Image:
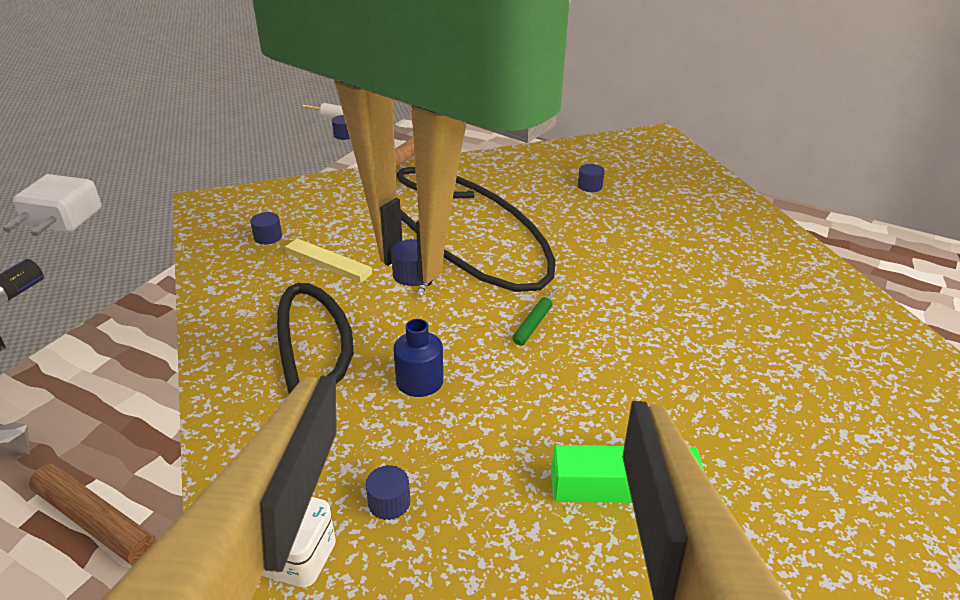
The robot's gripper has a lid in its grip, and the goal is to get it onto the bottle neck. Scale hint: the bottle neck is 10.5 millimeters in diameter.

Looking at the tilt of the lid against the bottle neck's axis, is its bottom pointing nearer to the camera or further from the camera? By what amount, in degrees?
0°
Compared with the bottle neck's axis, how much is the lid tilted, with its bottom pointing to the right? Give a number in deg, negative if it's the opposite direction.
0
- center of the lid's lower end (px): (412, 274)
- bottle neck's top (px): (416, 325)
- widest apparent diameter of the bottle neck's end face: 23 px
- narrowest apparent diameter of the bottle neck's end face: 14 px
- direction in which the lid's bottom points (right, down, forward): [-0.01, 0.79, 0.61]
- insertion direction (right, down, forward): [-0.01, 0.79, 0.61]
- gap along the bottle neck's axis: 28.2 mm
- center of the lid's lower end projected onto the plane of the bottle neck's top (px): (415, 325)
